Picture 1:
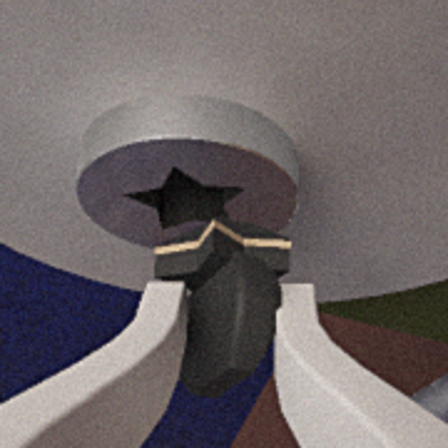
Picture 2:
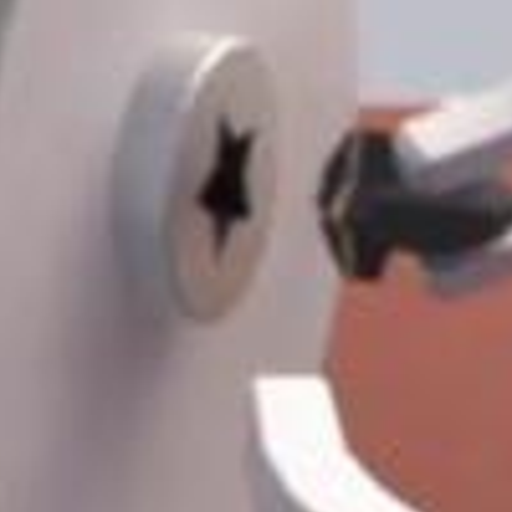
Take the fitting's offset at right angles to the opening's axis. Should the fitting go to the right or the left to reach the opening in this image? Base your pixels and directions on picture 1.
The left

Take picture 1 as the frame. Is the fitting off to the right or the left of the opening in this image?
The right

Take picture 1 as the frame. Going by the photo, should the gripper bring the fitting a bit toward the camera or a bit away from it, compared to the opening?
A bit away from the camera, 10.4 mm.

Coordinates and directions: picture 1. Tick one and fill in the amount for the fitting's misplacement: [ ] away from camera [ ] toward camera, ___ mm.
Toward camera, 10.4 mm

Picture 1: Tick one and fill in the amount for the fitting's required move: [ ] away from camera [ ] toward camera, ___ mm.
Away from camera, 10.4 mm
